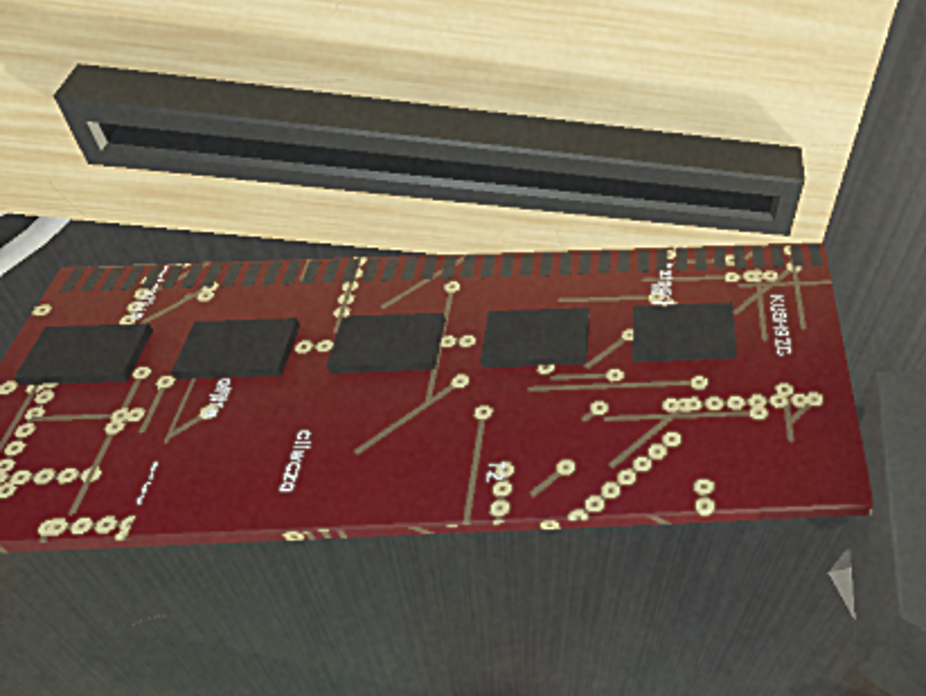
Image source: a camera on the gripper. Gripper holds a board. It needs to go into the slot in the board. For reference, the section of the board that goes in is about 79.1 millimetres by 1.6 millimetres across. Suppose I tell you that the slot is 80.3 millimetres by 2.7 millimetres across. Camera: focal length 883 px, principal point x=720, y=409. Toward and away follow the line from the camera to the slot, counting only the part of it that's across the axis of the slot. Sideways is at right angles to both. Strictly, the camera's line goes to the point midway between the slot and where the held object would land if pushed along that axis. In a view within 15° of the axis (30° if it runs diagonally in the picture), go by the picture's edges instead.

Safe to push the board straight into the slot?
Not yet. Swing the board's tail end 3° further from the camera, pivoting on its leading end. Twist it 8° clockwise, as seen from its tail end. Move the board 2 mm to the left and 6 mm further from the camera. Then slide it straight in.

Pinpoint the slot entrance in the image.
x=451, y=174

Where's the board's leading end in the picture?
x=449, y=259

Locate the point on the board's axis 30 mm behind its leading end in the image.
x=397, y=495

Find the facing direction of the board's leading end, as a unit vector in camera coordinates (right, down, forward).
[-0.05, -0.77, 0.64]

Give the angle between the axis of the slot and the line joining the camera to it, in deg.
40°

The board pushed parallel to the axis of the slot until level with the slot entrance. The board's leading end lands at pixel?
x=478, y=143

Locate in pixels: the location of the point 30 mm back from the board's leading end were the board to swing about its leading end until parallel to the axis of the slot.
x=389, y=503
